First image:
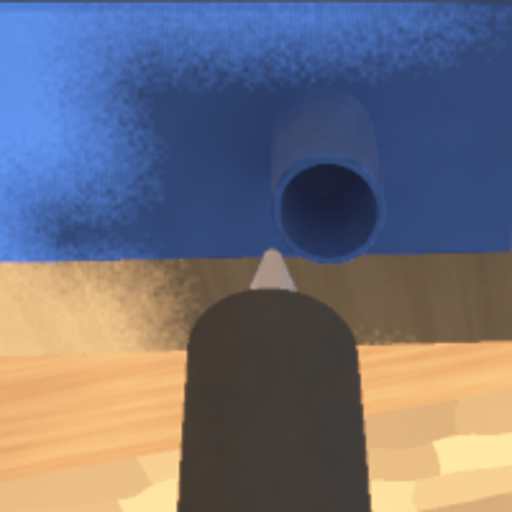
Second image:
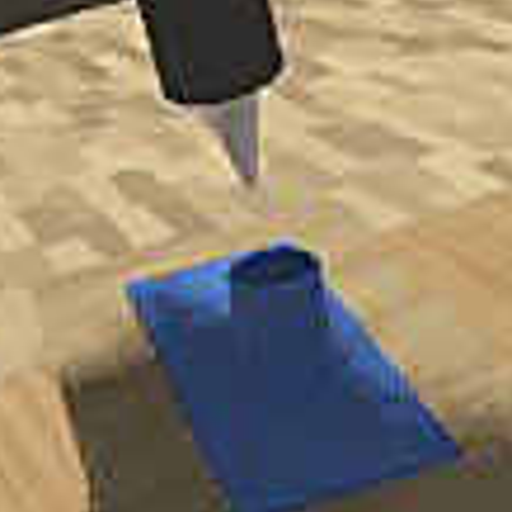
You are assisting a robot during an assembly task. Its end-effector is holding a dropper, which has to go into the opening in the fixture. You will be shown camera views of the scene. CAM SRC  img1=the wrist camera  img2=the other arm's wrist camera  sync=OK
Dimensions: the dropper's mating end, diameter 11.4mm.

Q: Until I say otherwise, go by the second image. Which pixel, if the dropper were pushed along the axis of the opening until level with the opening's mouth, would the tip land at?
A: (262, 249)

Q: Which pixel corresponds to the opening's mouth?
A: (273, 267)

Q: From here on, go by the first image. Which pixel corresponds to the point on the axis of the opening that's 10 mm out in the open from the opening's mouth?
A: (331, 250)

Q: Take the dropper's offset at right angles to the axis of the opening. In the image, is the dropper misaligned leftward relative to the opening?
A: Yes

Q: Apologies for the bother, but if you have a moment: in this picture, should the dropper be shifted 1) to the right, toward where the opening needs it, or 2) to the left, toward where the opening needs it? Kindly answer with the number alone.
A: 1

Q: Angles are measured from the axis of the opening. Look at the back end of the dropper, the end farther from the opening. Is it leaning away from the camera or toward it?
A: Away

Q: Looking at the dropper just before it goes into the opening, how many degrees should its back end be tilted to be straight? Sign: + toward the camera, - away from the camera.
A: +6°

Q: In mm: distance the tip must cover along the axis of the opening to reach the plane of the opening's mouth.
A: 12.3 mm

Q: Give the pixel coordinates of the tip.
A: (272, 257)

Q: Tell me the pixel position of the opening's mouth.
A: (328, 212)

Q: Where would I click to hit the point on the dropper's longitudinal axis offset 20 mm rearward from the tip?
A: (273, 360)

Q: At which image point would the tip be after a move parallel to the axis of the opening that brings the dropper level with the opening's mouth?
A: (272, 210)

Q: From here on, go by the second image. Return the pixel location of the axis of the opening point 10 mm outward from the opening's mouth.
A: (264, 214)

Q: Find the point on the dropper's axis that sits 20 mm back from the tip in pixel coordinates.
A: (223, 77)

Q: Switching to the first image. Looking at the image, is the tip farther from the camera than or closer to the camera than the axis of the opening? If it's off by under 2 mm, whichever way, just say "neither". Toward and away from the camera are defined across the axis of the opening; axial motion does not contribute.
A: neither

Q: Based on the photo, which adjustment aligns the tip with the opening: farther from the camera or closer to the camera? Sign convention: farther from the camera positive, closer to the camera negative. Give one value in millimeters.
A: 0.3

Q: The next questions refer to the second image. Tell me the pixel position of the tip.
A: (251, 185)

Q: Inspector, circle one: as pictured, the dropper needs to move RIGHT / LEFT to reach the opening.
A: Right
